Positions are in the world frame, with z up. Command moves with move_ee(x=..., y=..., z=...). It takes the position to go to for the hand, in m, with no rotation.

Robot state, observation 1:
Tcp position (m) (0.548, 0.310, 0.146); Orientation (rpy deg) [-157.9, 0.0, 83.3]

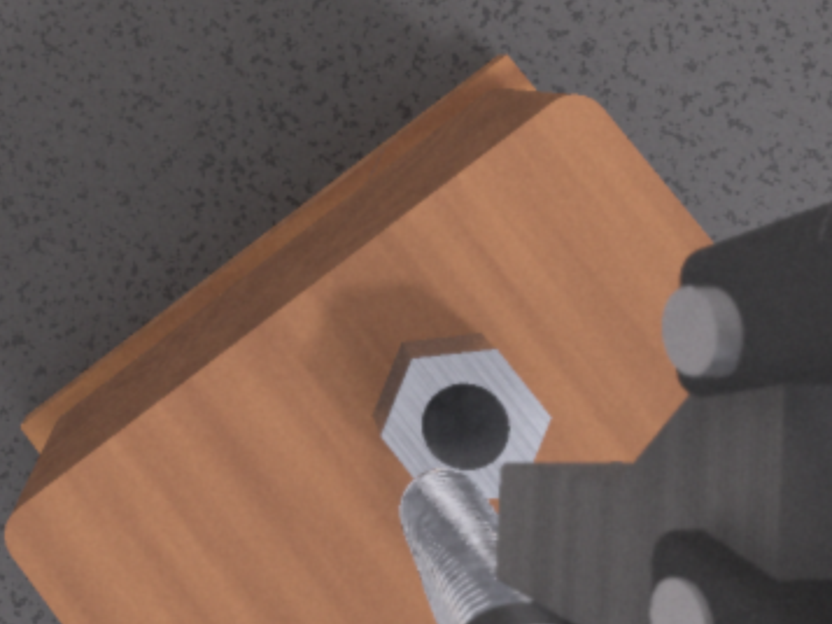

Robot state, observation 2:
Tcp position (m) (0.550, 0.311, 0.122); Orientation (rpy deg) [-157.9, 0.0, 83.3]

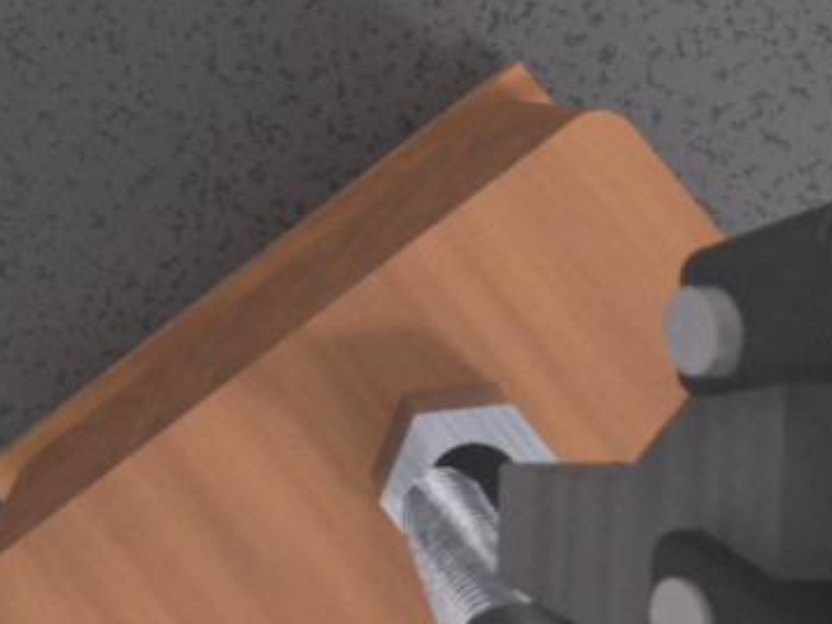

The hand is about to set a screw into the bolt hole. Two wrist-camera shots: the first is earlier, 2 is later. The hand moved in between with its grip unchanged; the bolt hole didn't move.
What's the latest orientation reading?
[-157.9, 0.0, 83.3]
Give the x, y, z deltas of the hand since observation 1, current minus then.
(0.002, 0.001, -0.024)
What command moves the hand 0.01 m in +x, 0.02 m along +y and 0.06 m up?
move_ee(x=0.560, y=0.331, z=0.182)
